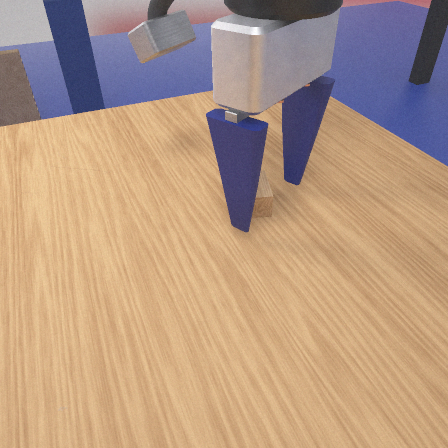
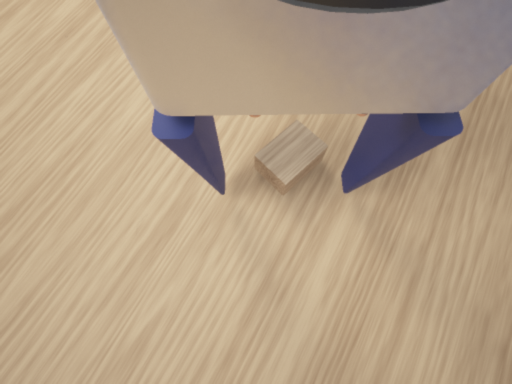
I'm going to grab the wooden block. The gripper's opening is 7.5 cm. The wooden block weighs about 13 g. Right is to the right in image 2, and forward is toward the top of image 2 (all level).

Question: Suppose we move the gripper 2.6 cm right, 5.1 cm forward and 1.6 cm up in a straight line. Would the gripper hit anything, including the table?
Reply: No
